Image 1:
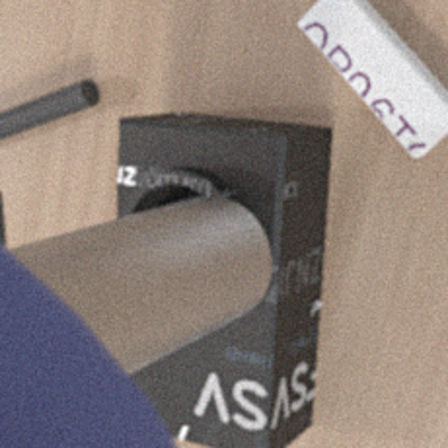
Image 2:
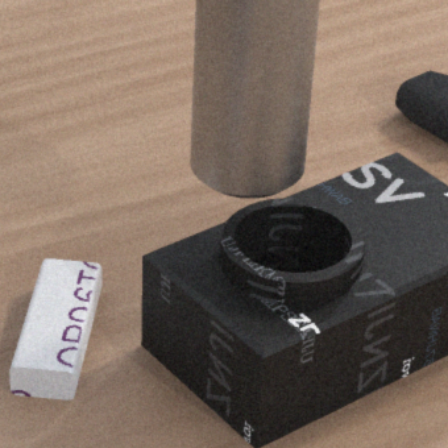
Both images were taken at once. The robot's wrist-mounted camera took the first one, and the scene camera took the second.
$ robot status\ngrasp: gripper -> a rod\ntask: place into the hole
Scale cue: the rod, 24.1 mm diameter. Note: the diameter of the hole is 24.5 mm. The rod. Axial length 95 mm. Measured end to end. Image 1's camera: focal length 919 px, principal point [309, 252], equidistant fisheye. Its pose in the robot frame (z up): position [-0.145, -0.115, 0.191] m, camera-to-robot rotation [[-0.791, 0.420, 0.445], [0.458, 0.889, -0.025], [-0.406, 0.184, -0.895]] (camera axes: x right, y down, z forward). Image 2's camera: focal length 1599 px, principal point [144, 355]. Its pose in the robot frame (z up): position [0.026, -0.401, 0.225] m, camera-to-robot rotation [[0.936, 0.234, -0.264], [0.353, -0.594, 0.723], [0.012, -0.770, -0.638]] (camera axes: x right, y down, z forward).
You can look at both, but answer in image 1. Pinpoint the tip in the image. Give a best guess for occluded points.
[220, 256]
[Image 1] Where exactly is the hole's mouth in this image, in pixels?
[175, 241]
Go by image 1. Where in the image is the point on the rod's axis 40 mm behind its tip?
[95, 304]
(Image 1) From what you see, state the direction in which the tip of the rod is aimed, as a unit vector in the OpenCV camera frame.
[0.41, -0.18, 0.90]
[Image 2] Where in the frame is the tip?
[246, 171]
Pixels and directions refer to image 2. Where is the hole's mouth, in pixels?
[293, 237]
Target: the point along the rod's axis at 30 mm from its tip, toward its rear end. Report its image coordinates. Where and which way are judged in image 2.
[254, 44]
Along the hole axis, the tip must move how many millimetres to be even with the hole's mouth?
8.3 mm
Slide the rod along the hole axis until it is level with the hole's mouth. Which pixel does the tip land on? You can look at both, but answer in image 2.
[244, 204]
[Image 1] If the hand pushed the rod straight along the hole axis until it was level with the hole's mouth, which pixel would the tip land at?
[240, 248]
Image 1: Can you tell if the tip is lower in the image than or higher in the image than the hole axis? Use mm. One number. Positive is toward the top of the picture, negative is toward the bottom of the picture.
-5.9
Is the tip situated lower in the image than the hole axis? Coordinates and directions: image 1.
Yes
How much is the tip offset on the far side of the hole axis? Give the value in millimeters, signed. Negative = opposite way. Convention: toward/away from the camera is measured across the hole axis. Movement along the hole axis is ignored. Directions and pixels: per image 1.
-14.2
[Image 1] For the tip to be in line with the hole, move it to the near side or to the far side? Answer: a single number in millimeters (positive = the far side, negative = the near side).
+14.2
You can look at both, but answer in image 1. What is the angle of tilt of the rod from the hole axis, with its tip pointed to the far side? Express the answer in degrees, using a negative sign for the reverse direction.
0.0
